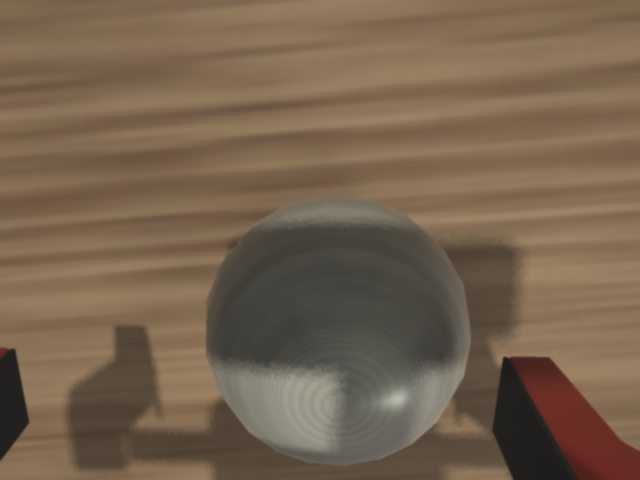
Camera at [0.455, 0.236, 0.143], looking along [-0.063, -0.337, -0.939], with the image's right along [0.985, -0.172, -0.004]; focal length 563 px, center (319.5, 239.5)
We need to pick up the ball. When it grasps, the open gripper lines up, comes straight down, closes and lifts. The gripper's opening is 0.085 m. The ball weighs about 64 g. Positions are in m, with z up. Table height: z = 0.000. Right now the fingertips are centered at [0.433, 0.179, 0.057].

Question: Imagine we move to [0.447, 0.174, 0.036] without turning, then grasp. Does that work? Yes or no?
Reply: Yes

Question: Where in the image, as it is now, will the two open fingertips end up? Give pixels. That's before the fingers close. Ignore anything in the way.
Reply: [139, 338] and [534, 345]

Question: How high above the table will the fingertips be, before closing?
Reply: 0.036 m

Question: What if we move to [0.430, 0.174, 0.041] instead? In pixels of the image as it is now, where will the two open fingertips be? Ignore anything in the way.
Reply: [52, 362] and [458, 369]
